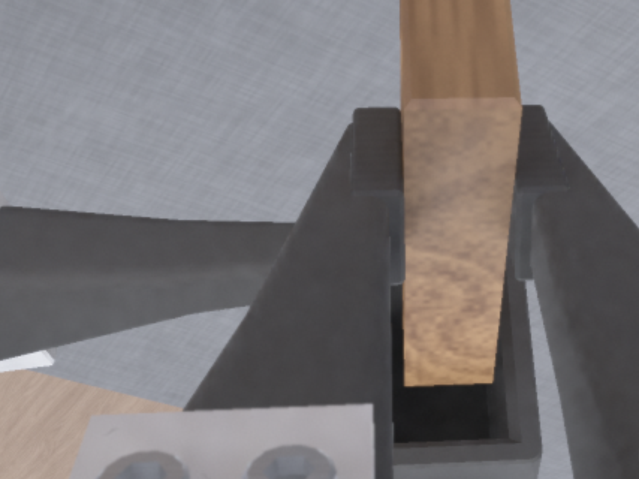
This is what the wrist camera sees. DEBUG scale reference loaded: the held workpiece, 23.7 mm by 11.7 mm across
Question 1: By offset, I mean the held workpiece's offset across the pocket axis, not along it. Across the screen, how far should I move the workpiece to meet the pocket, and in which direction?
1.0 mm to the left
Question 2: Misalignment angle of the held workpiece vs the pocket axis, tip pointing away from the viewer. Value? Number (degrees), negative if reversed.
0
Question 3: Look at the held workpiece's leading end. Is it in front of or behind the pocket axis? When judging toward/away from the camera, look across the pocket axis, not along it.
behind
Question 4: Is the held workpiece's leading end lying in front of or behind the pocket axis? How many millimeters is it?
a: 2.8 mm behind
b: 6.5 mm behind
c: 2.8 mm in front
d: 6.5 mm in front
a
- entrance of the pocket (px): [437, 337]
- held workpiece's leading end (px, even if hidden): [445, 312]
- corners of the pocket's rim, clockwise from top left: [371, 251], [494, 247], [509, 433], [372, 439]
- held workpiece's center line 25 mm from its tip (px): [449, 205]
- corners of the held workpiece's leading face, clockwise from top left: [406, 248], [476, 246], [486, 380], [410, 383]
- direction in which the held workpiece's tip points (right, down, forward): [-0.06, 0.64, 0.77]
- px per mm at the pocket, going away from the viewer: 6.2
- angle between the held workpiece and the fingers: 63°
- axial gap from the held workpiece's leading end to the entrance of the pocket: 2.3 mm
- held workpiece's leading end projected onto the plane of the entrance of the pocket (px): [444, 320]
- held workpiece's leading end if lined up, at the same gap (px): [437, 329]
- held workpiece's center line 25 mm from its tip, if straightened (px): [449, 205]
